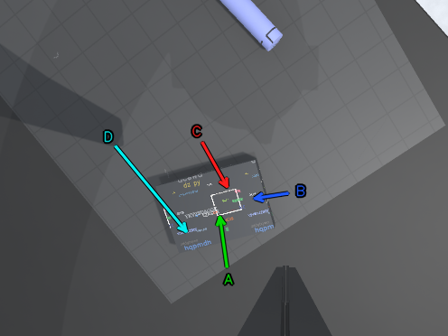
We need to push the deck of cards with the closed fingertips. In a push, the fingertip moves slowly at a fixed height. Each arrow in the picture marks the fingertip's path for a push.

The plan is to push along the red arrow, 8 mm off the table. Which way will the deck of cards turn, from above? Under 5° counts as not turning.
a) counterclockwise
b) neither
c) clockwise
c
